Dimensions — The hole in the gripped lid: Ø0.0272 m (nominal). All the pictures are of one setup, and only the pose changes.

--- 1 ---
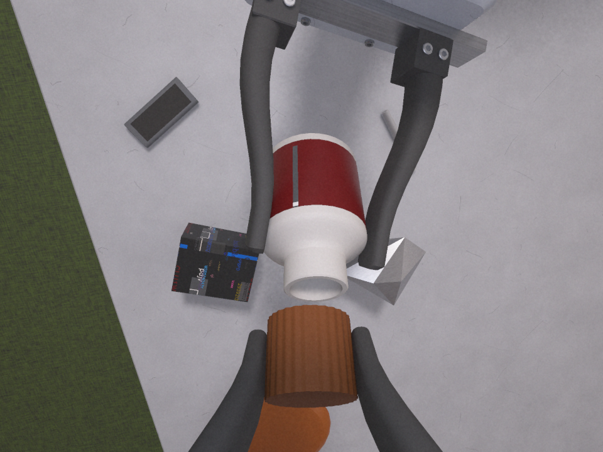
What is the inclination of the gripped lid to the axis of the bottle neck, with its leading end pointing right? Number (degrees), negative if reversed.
0.0
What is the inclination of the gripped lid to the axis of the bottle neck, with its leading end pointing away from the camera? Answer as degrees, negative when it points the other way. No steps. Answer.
1.5
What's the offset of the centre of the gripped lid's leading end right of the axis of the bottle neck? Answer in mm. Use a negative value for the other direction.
-3.3
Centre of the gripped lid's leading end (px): [308, 321]
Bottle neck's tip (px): [315, 289]

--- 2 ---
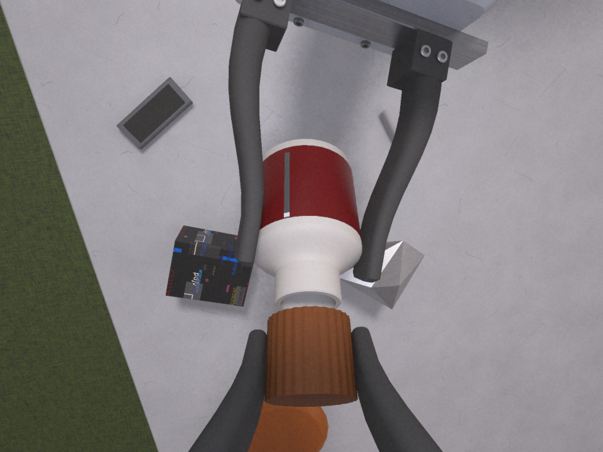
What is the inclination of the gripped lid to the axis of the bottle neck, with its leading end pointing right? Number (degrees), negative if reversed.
0.0
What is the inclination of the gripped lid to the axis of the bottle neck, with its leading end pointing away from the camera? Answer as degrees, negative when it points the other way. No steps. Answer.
0.0
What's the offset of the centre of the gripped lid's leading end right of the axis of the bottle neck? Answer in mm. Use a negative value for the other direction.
0.0
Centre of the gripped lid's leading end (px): [308, 321]
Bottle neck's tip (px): [308, 304]

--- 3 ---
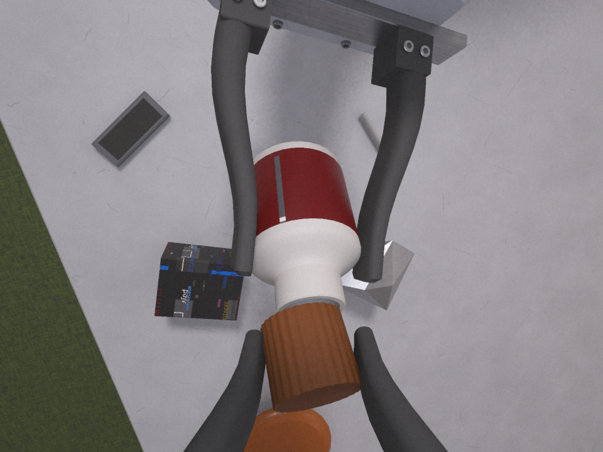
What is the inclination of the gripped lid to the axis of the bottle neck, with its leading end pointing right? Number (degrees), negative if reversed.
-6.7
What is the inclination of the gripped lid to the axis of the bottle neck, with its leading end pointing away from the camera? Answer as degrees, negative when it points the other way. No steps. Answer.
1.6
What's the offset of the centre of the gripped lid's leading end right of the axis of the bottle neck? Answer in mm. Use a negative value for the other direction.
-4.4
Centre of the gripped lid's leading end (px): [301, 321]
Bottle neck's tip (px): [311, 310]

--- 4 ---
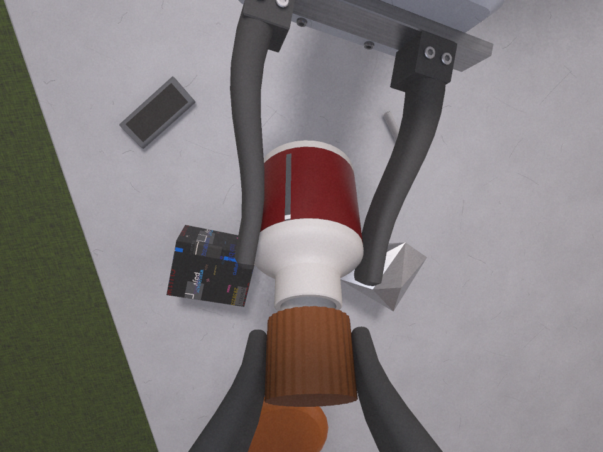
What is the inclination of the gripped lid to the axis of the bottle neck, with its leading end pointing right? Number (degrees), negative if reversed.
-0.7
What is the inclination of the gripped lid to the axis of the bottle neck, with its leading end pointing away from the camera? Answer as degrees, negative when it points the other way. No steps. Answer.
0.1
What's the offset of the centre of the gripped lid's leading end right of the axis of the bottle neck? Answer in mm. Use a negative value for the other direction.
0.1
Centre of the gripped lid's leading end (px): [308, 321]
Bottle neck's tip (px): [308, 307]

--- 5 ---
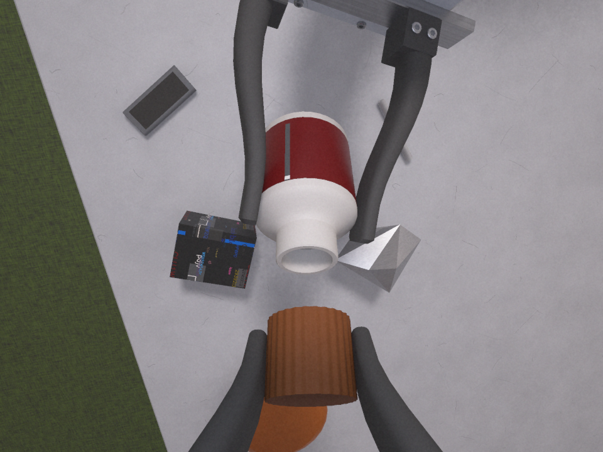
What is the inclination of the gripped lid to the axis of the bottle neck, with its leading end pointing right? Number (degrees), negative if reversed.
0.2
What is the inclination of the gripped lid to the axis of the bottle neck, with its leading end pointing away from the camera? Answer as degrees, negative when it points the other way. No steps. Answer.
0.0
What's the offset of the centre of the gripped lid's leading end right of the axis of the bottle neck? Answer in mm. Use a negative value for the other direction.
0.0
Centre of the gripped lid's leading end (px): [308, 321]
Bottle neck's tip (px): [307, 261]

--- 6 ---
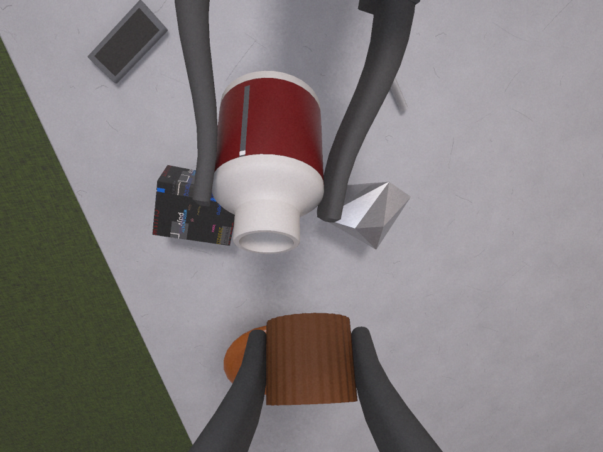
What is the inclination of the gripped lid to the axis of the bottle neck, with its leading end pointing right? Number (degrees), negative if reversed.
-1.5
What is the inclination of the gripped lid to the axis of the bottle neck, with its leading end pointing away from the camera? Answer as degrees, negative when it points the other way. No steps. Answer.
1.5
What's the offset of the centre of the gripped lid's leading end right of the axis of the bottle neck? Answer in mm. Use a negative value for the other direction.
16.1
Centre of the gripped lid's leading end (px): [308, 321]
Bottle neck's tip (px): [266, 243]
